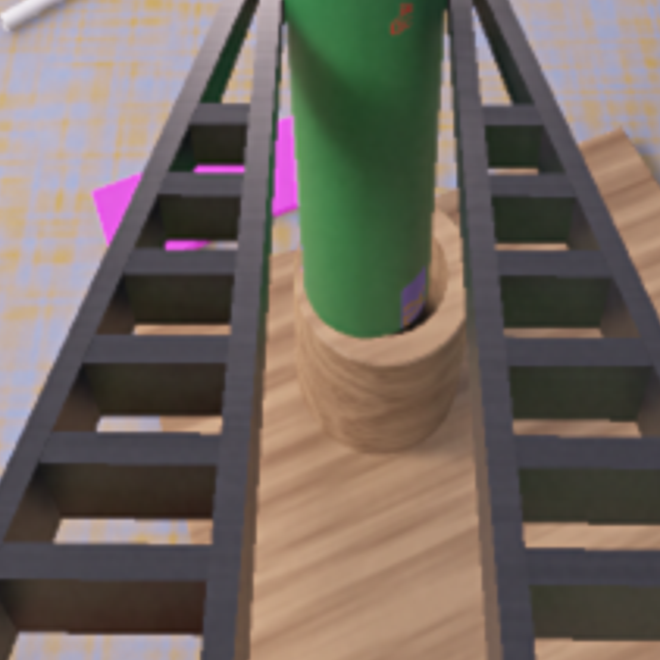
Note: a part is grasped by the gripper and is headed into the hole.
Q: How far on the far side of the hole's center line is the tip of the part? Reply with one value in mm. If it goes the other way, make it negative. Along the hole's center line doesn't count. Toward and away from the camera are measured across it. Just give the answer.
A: -18.5
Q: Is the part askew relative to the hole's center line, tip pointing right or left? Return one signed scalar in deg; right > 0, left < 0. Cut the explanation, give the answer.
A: +2
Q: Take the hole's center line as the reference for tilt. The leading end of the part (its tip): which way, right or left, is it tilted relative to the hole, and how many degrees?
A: Right, 2°
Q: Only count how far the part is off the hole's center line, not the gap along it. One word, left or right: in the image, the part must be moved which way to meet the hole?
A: right
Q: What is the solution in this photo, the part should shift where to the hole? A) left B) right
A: B
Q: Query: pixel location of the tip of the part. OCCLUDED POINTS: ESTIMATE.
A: (366, 274)
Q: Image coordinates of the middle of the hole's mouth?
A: (384, 270)
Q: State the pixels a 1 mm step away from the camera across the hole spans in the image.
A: 5.8
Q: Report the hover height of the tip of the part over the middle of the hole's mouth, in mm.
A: 36.0
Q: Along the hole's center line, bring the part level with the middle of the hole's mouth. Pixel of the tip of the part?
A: (360, 384)
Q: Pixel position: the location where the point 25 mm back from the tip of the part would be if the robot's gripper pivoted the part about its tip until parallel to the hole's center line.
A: (371, 179)
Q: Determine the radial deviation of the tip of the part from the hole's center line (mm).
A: 18.7
